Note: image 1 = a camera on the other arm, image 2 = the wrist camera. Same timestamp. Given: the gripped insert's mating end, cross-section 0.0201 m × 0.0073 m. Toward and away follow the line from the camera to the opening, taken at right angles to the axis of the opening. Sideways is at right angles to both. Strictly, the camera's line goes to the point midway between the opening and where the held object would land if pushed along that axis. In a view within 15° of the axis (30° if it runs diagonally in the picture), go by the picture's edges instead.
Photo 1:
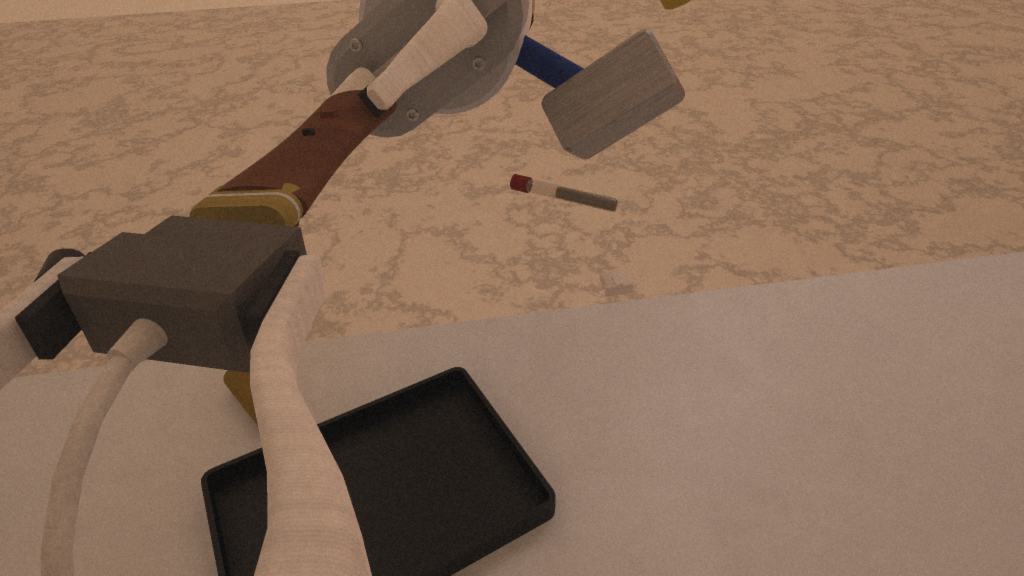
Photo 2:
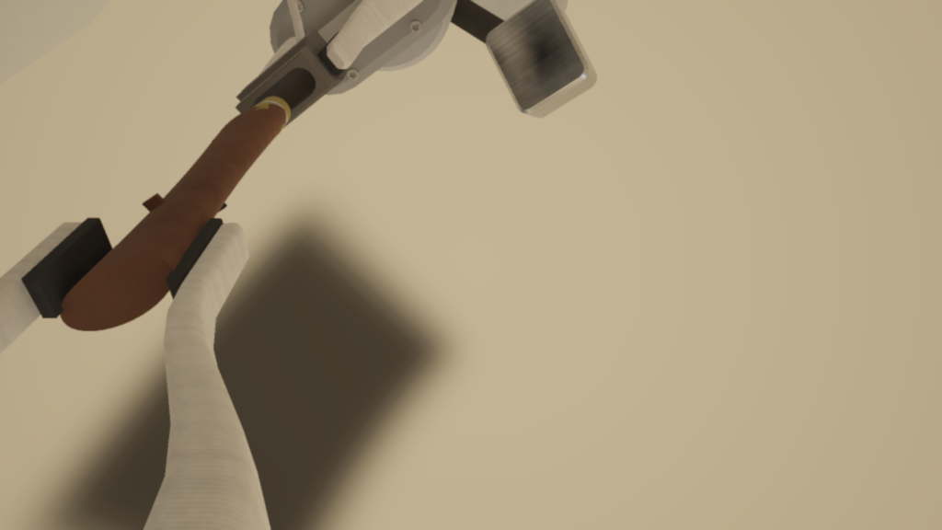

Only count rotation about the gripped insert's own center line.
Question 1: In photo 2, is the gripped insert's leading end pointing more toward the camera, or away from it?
away

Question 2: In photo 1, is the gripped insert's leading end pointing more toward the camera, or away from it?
toward

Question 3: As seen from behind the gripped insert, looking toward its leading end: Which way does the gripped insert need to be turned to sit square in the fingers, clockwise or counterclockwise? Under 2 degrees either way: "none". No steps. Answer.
clockwise
